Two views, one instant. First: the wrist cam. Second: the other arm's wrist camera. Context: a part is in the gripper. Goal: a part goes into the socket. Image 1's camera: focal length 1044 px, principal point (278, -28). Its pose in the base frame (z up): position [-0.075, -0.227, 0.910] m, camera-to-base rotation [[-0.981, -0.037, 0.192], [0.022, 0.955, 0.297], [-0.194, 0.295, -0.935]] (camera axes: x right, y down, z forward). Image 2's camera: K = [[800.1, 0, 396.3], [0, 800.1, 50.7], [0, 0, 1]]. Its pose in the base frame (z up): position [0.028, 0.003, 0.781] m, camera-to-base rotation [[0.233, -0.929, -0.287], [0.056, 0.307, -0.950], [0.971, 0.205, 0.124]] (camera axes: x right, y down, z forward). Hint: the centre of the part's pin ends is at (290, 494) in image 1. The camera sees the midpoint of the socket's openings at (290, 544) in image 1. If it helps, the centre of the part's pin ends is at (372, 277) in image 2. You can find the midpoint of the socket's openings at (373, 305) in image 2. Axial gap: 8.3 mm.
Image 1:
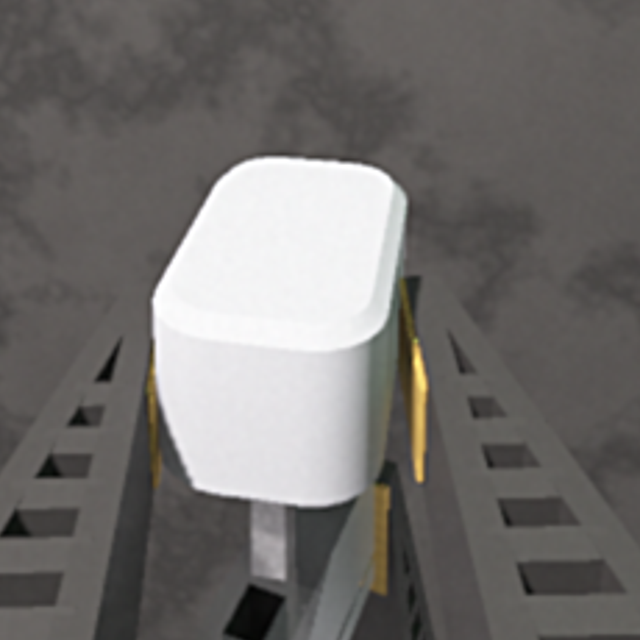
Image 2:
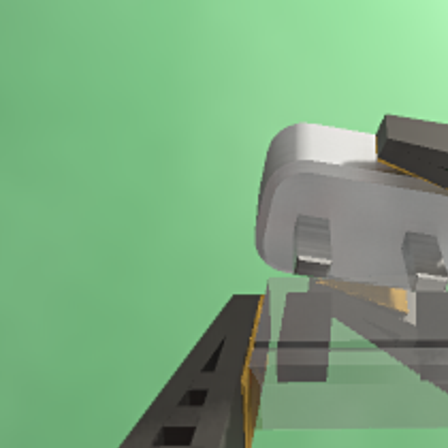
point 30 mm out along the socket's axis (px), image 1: (284, 357)
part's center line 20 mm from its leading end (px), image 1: (291, 358)
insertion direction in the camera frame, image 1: [0.03, 0.95, 0.33]
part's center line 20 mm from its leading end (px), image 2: (363, 222)
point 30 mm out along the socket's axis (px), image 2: (374, 217)
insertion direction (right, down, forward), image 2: [0.03, 0.30, -0.95]
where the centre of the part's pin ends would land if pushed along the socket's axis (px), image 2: (372, 305)
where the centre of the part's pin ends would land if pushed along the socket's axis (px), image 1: (291, 543)
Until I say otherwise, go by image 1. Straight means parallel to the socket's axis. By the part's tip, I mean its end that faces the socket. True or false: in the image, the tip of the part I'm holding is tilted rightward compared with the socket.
False
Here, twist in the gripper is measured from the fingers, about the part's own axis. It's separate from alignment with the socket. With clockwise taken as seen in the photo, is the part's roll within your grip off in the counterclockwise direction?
No
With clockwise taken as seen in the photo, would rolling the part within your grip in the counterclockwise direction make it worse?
No
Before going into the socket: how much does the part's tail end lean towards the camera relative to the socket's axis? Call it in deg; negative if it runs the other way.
-5
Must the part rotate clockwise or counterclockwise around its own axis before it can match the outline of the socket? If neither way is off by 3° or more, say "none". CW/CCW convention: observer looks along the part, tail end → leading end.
clockwise
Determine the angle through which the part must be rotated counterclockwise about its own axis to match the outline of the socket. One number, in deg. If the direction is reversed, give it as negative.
-13
